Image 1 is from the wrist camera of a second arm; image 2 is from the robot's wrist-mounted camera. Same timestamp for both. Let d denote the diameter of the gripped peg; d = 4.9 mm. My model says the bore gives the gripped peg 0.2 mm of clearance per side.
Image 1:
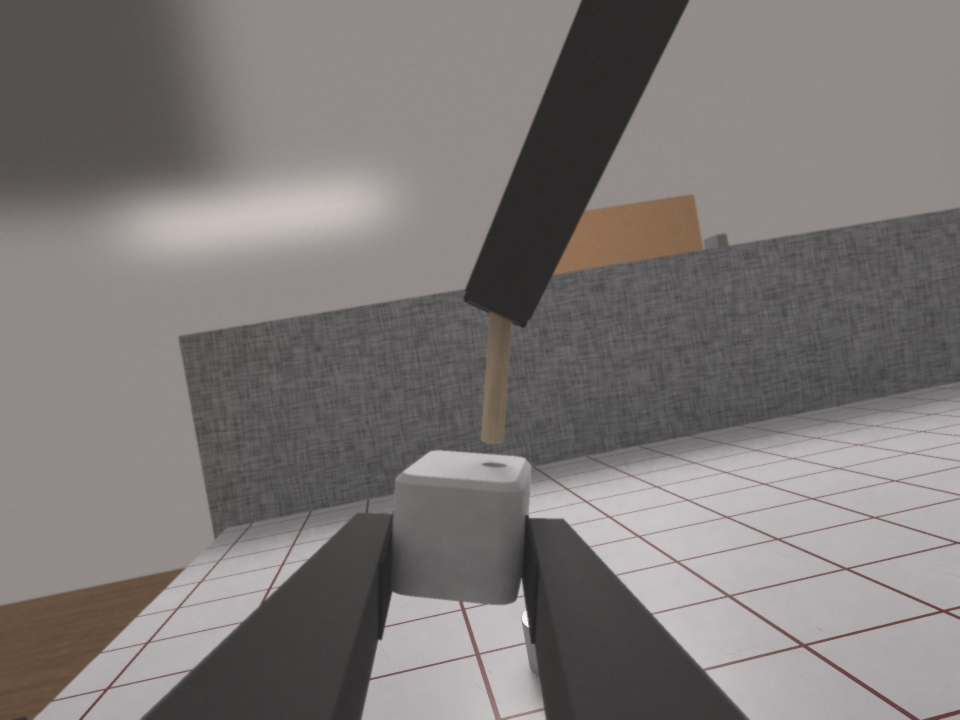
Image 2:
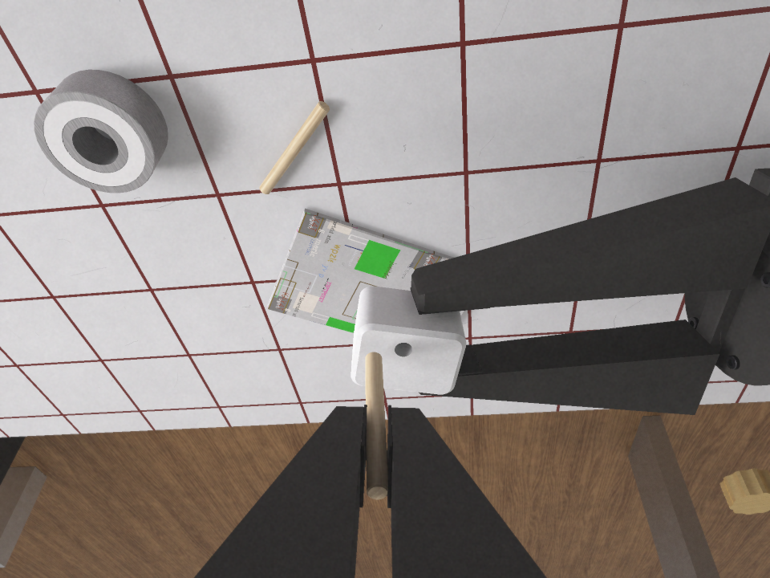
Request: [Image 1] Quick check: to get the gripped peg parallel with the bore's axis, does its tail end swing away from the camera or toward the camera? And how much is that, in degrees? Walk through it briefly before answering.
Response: If it were straight, the gripped peg would be seen about 82° from end-on
It's seen about 80° from end-on
Its tail end leans 82 - 80 = 2° toward the camera, so its leading end points away from the camera
Final answer: 2 degrees away
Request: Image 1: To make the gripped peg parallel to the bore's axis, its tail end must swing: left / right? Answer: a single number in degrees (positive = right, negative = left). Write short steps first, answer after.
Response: Leading end at (492, 441)
20 mm back along its center line: (498, 350)
If it were straight, that would be at (497, 349)
The difference has a component of 1.0 px right
At about 4.62 px/mm, that's 1.0 / 4.62 = 0.2 mm
Its tail end leans asin(0.2 / 20) = 1° that way, so its leading end points left
Final answer: -1
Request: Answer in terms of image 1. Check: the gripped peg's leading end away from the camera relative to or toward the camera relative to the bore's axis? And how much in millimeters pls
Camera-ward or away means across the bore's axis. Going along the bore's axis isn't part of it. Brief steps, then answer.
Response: Image 1: leading end at (492, 441), bore at (494, 464)
Image 2: leading end at (373, 358), bore at (403, 349)
Let g be the gap along the axis, d the offset away from image 1's camera, and s the offset to the right in image 1
s ≈ -0.7 mm
In image 1 it looks 5.0 mm out along the axis: 0.98 g + 0.18 d = 5.0
In image 2 it looks -8.8 mm across the axis (right is positive): -1.0 d + 0.1 s = -8.8
Solving: g = 3.5 mm, d = 8.7 mm
Final answer: 8.7 mm away
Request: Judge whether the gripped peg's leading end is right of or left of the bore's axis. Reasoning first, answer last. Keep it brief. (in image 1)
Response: Leading end at (492, 441), bore at (494, 464)
Gap along the axis ≈ 3.5 mm
Pushed straight in, it lands at (491, 457)
Its miss has a component of 3.3 px left
Scale that way ≈ 4.73 px/mm
Offset = 3.3 / 4.73 = 0.7 mm
Final answer: Left
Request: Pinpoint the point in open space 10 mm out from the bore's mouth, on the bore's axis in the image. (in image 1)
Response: (497, 416)
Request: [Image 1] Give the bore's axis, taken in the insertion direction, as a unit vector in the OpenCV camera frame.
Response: [-0.06, 1.00, 0.03]
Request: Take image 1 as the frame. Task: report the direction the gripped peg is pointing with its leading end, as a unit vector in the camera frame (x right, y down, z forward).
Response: [-0.07, 1.00, 0.06]
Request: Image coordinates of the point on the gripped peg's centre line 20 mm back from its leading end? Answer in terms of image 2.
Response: (375, 405)
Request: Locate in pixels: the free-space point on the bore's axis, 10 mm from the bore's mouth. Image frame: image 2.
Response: (404, 371)
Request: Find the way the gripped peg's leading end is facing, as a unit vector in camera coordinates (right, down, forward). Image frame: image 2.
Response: [-0.03, -0.52, 0.85]
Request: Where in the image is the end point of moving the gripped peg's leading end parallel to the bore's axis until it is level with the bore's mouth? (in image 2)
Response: (373, 350)
